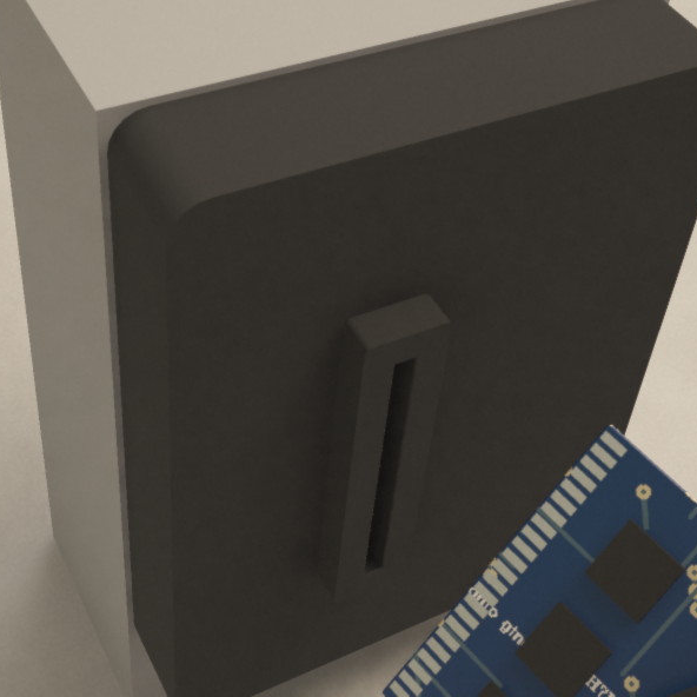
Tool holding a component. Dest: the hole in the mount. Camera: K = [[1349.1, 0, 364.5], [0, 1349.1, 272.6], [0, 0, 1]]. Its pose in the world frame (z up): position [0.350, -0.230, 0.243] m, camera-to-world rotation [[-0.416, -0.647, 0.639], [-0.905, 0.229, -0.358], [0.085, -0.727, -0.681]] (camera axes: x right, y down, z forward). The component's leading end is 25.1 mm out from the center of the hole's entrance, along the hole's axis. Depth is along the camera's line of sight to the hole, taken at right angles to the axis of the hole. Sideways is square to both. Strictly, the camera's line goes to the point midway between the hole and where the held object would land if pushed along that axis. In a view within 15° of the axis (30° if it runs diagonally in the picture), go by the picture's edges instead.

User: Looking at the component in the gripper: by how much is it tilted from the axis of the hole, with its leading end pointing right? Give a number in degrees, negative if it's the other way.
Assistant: -10
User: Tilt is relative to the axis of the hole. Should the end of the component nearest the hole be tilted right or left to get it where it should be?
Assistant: right
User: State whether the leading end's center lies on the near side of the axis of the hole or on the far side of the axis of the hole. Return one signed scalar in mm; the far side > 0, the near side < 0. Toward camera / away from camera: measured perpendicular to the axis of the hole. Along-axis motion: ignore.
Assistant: -9.5
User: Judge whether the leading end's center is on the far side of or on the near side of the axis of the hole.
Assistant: near side
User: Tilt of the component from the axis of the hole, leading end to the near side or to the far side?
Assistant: near side
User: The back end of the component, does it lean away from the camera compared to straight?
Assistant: Yes
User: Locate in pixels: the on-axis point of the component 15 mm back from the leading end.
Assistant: (578, 645)
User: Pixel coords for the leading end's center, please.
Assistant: (493, 560)
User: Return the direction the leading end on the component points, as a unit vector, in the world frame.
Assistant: [0.94, 0.32, 0.11]
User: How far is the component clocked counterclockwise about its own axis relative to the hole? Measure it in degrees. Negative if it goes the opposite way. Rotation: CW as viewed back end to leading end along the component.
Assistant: -43
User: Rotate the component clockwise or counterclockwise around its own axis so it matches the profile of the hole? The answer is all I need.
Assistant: counterclockwise
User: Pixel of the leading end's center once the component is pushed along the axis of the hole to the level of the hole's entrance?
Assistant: (399, 426)
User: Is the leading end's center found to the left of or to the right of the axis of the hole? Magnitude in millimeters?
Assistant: right, 5.4 mm
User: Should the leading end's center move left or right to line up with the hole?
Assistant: left
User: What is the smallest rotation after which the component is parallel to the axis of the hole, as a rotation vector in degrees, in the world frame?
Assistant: [0, 7, -15]
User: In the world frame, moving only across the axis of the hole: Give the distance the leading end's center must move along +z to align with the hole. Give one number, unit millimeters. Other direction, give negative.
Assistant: -10.9
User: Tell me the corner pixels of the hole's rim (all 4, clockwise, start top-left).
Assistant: (395, 365), (416, 357), (382, 567), (364, 575)
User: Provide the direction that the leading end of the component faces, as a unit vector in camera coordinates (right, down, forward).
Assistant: [-0.67, -0.62, 0.41]
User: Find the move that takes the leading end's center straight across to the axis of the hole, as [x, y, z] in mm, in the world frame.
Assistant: [0.0, 0.6, -10.9]
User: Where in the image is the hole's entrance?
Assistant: (388, 475)
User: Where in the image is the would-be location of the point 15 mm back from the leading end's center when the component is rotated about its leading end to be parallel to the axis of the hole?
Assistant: (558, 653)
